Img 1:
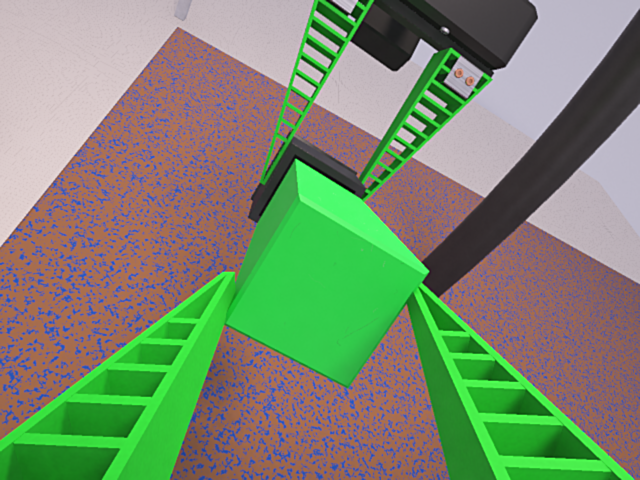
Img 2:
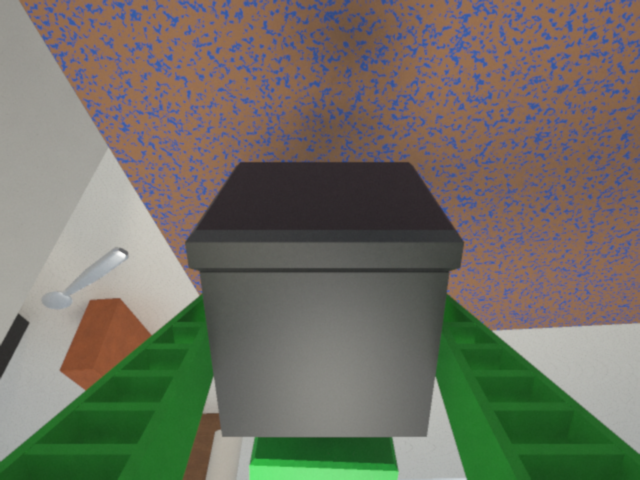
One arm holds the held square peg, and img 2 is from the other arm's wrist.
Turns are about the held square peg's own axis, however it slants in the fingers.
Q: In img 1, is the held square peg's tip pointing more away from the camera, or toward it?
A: away
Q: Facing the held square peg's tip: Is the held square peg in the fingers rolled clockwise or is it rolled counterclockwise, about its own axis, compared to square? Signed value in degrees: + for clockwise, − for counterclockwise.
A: -29
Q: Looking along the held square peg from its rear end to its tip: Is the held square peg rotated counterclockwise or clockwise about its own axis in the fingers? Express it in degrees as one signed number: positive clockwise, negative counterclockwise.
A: 29
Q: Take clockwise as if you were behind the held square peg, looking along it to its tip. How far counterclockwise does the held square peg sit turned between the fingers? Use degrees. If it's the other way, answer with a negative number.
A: -29
